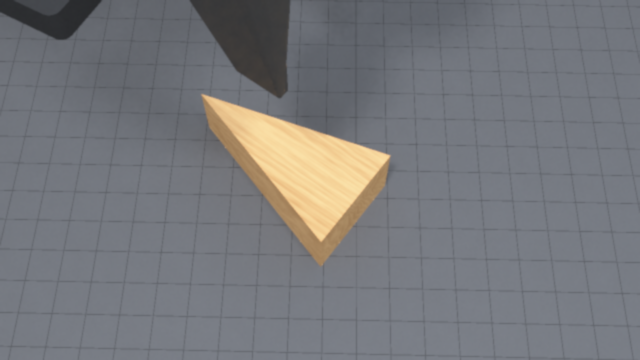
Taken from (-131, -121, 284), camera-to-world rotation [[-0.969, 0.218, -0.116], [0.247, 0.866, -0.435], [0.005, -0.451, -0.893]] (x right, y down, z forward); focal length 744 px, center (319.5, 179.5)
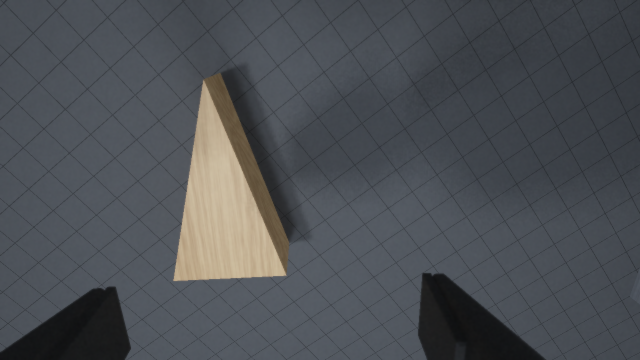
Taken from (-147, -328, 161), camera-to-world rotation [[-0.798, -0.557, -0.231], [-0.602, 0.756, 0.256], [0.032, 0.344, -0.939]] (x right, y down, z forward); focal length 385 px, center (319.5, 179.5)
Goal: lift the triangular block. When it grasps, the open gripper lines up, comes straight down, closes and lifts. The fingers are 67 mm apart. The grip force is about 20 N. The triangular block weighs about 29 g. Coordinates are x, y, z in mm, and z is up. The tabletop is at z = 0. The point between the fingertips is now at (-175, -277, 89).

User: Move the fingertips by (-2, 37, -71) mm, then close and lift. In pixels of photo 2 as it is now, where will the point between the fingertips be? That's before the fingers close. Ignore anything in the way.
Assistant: (241, 259)

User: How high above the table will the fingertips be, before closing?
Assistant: 17 mm

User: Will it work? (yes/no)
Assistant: yes

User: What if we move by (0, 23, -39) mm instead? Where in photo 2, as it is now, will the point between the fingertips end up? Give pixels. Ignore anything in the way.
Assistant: (243, 280)

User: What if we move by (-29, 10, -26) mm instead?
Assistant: (337, 323)
